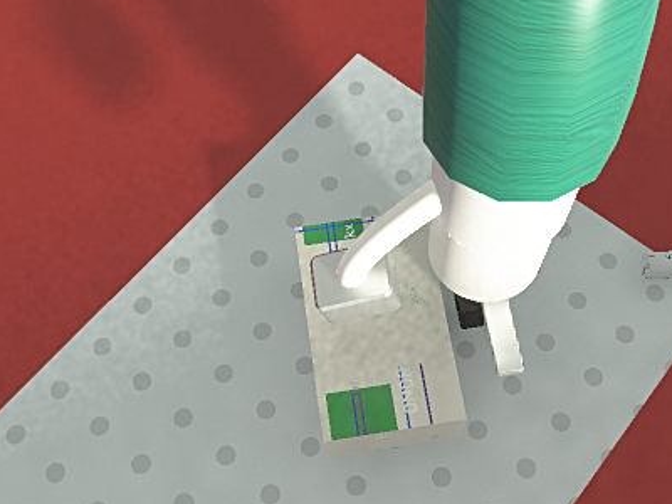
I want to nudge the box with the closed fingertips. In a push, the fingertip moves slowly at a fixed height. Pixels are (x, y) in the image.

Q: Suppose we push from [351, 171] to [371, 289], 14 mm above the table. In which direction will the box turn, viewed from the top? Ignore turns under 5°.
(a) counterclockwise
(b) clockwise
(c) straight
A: c
